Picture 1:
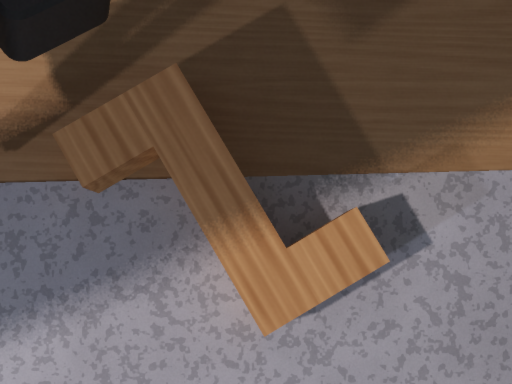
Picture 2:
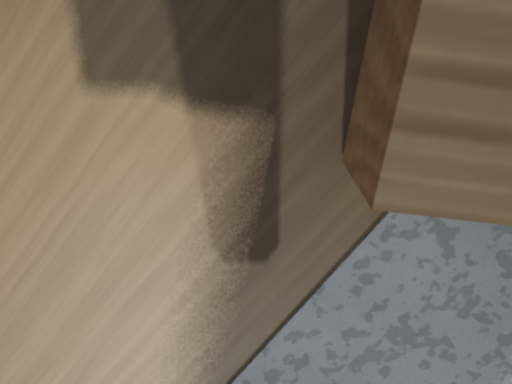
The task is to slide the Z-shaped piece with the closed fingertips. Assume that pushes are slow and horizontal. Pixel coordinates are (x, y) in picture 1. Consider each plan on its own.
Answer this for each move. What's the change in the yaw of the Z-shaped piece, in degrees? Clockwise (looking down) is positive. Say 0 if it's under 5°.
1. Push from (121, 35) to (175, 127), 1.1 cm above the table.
0
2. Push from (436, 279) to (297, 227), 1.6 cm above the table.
0
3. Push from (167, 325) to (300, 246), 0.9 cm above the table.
-30
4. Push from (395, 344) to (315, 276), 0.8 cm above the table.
0
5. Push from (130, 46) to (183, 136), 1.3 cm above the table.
0
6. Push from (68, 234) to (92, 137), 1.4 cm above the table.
17
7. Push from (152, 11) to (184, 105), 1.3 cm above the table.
0
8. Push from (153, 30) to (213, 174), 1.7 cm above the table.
0
